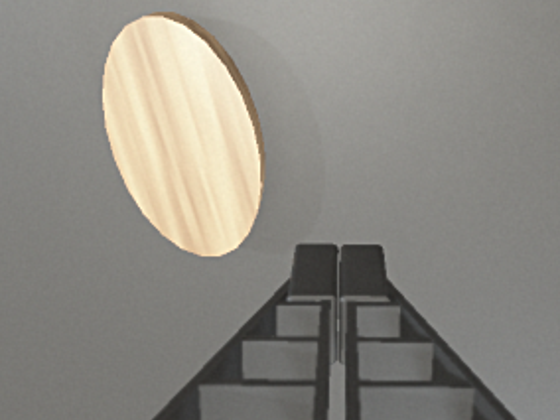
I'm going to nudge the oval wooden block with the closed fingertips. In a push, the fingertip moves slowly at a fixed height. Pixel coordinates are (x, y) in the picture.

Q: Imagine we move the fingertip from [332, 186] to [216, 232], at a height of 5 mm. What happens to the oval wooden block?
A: It slides, and turns clockwise by about 30° (seen from above).
